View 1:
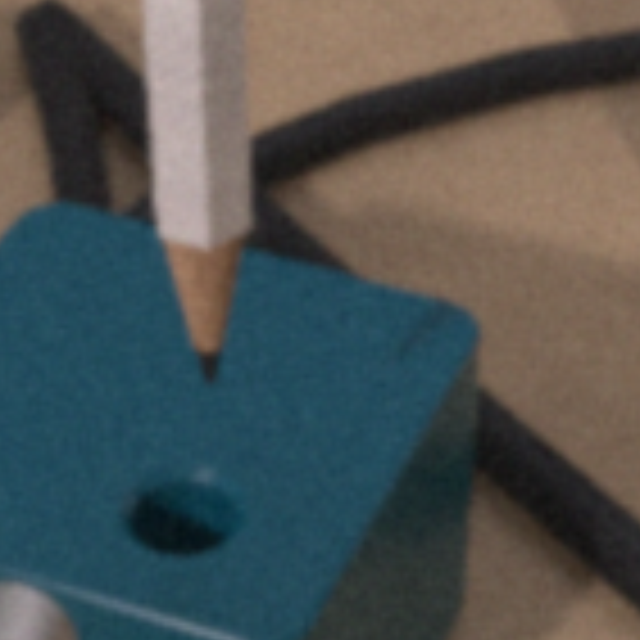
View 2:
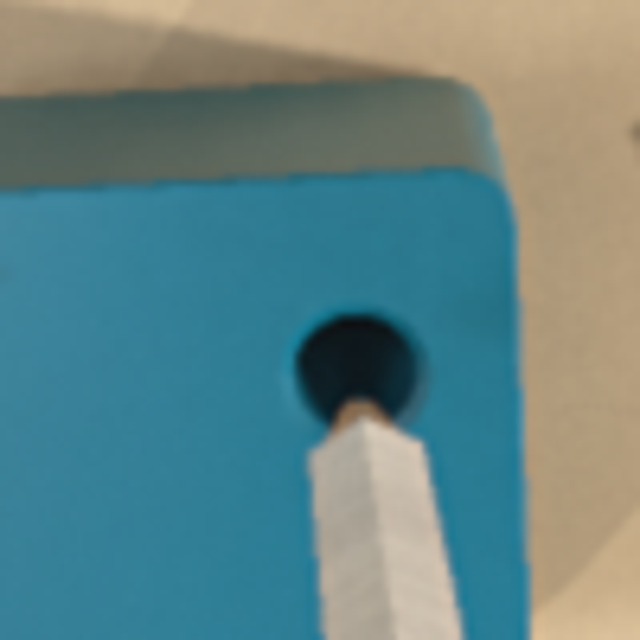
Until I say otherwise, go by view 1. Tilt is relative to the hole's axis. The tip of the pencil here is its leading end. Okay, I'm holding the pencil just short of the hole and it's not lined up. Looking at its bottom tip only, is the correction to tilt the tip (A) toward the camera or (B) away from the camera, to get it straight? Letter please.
A
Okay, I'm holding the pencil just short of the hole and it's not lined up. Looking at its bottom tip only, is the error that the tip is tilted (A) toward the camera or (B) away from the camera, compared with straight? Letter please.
B
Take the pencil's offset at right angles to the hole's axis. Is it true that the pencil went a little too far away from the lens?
No
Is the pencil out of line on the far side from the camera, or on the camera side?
On the camera side, 1.3 mm.
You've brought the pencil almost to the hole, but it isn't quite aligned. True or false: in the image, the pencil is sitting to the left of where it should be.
False
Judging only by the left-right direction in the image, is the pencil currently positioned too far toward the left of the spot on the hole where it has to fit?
No
